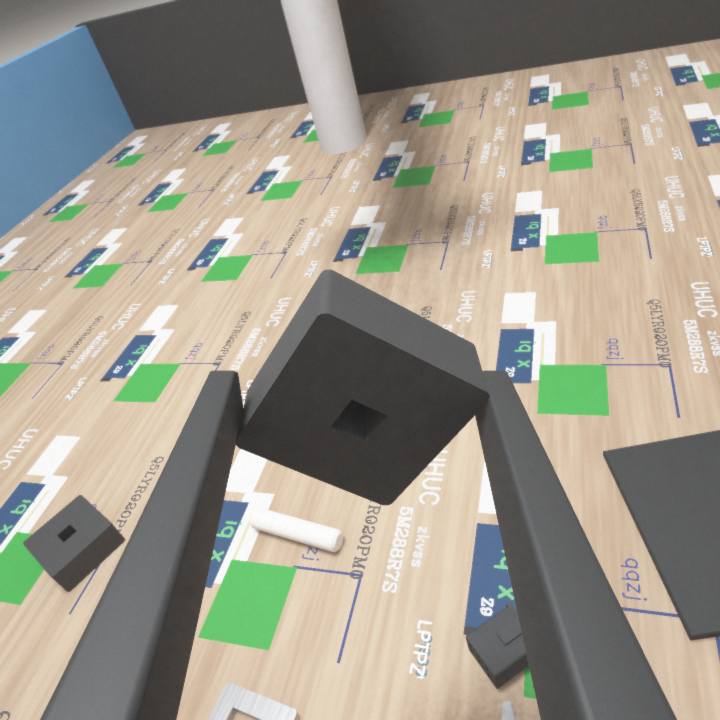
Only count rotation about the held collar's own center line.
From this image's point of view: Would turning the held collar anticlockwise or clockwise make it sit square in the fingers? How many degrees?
anticlockwise, 31°
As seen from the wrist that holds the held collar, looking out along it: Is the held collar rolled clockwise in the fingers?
yes
